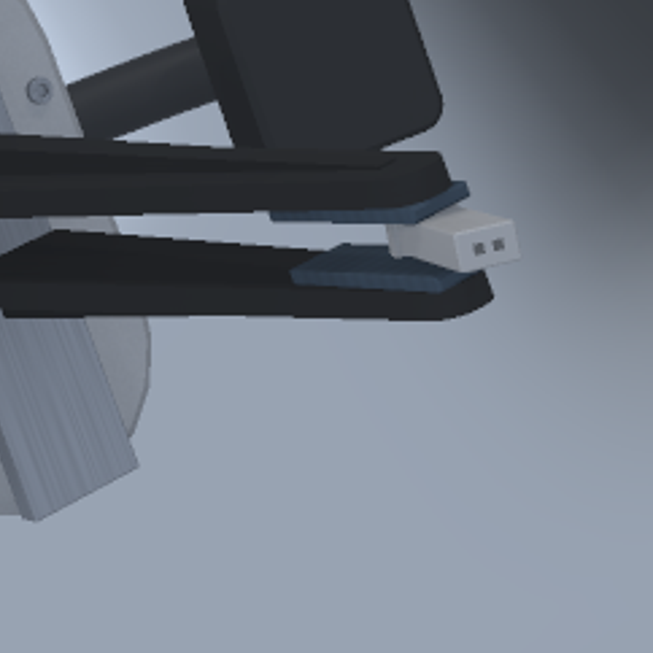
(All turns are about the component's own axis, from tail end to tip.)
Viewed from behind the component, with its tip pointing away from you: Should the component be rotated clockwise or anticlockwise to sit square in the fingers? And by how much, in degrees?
clockwise, 9°
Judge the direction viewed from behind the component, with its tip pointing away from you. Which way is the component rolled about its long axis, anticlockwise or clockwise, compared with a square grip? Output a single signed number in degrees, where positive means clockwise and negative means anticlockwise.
-9
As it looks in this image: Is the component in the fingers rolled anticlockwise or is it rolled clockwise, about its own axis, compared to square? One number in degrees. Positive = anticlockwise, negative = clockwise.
-9
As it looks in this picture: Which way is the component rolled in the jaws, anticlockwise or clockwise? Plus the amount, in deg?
clockwise, 9°
